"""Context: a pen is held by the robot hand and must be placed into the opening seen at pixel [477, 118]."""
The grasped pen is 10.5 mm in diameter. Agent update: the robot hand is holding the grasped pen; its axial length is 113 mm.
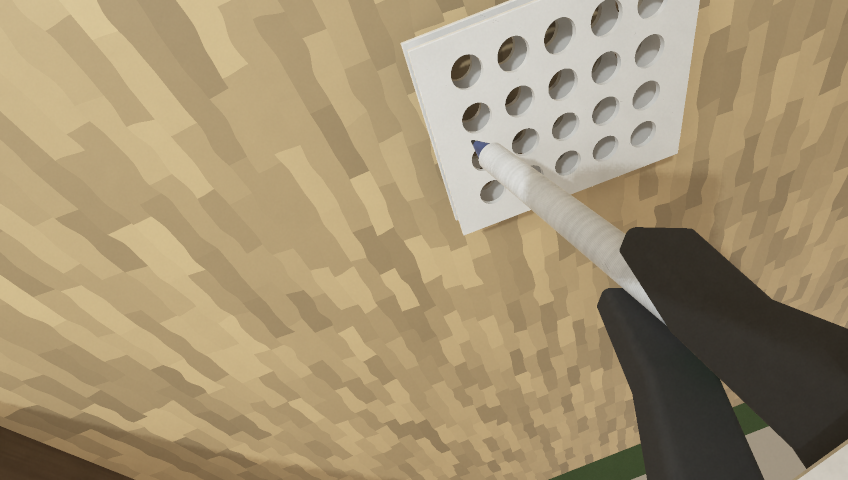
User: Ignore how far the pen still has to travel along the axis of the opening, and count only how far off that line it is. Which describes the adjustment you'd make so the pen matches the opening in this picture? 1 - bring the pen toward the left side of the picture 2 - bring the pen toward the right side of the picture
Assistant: 2

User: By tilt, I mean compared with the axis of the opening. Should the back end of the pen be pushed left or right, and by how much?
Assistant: Left, 10°
